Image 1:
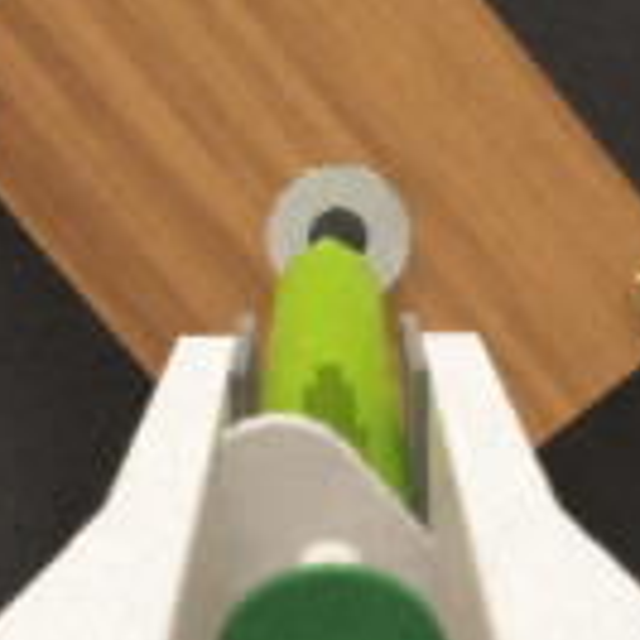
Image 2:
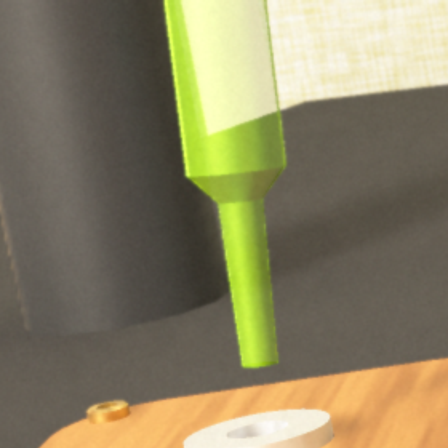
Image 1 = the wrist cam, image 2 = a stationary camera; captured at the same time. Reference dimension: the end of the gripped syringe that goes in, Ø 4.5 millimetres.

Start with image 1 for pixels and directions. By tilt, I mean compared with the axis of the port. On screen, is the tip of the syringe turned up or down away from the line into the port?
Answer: up
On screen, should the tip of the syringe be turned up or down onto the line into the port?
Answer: down
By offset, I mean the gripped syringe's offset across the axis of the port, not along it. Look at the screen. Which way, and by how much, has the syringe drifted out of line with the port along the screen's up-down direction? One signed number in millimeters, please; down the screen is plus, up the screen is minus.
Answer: +1.2 mm
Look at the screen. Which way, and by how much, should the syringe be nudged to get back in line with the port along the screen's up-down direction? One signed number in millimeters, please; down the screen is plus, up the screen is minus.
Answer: -1.2 mm
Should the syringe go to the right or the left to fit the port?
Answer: It should go to the right.
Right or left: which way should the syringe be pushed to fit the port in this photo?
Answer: It should be pushed to the right.
